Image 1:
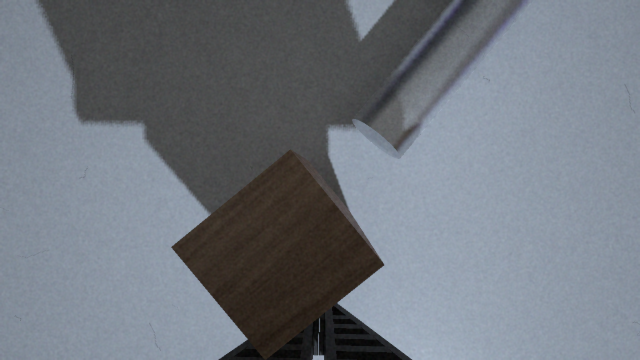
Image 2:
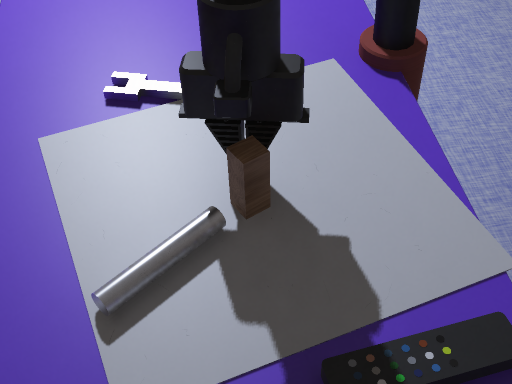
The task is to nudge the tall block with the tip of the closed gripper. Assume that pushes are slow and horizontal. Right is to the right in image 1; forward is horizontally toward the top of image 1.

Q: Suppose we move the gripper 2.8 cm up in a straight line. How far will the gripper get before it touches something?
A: All the way
